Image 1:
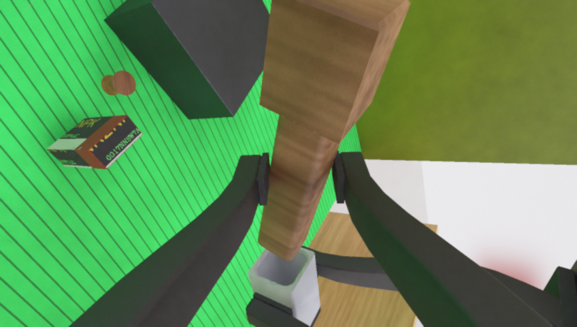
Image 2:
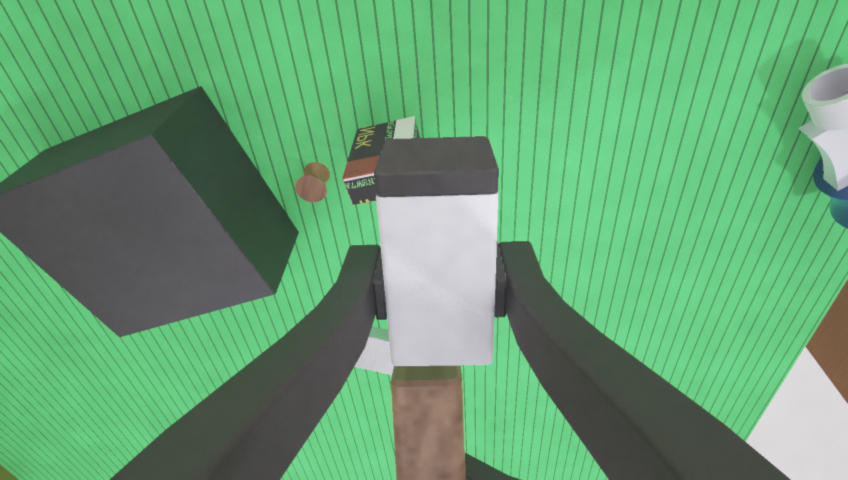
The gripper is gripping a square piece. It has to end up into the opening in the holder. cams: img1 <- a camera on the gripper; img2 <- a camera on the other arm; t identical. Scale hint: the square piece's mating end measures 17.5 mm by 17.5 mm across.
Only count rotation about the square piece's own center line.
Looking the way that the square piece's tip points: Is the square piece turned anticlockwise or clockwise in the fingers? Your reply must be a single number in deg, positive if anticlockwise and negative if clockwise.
-29
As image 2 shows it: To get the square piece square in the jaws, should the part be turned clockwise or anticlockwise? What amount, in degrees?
29° clockwise
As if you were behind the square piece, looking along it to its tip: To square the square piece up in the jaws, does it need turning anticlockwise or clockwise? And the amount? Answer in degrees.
29° anticlockwise
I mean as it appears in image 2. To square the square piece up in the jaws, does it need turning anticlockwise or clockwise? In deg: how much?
29° clockwise
